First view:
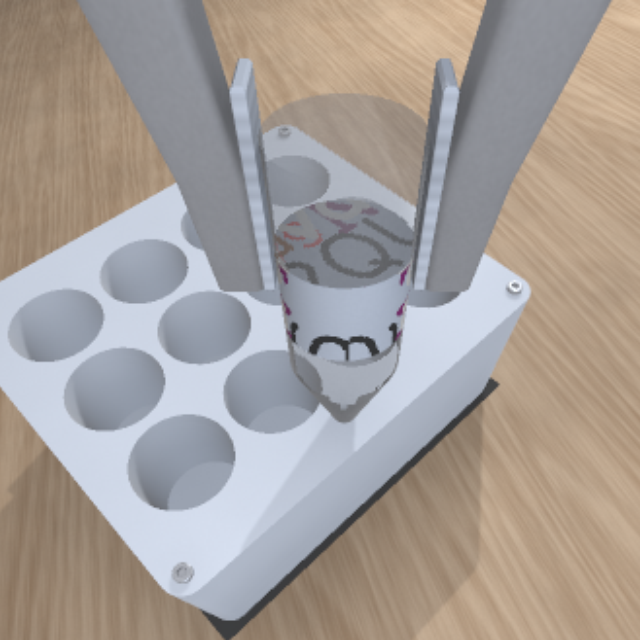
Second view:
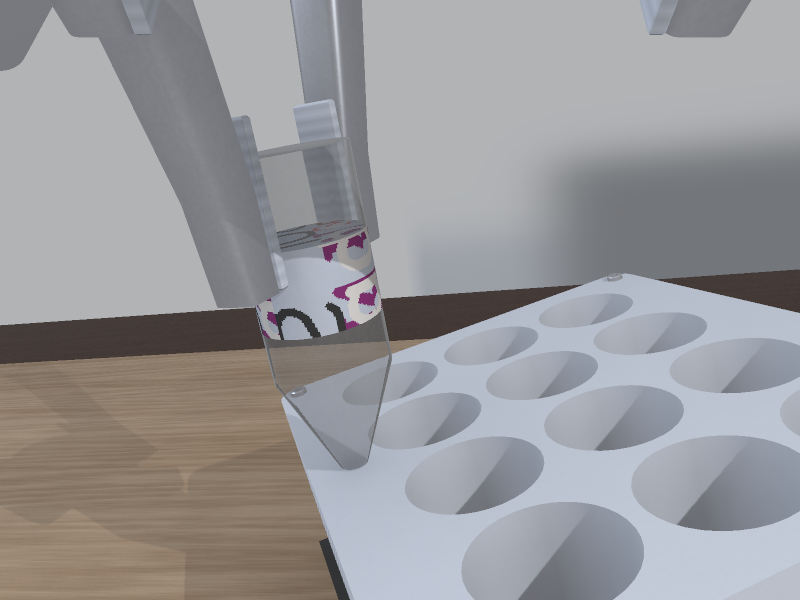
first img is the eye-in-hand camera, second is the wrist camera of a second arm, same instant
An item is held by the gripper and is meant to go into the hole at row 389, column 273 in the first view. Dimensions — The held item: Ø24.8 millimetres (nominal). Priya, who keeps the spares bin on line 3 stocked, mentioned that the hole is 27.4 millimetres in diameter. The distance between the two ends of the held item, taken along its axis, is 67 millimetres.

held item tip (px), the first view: [344, 413]
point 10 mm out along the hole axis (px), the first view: [267, 368]
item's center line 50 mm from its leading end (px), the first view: [344, 243]
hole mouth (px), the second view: [424, 419]
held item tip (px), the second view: [354, 462]
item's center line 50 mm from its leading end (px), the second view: [304, 238]
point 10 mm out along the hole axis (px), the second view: [413, 380]
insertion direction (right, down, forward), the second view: [0.27, 0.93, 0.24]
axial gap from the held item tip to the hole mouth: 0.5 mm
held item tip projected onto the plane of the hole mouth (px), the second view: [354, 463]
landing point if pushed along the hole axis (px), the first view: [344, 414]

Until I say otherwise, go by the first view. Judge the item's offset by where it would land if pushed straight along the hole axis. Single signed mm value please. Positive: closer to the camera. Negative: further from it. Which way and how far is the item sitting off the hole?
10.3

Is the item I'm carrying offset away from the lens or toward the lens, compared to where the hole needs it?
It's offset toward the lens.

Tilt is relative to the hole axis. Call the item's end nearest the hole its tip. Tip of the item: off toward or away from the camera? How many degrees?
Toward, 5.9°

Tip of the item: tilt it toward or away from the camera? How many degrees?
Away, 5.9°

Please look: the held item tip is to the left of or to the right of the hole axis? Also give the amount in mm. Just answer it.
right, 18.5 mm

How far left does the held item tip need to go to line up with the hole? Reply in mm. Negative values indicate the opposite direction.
18.5
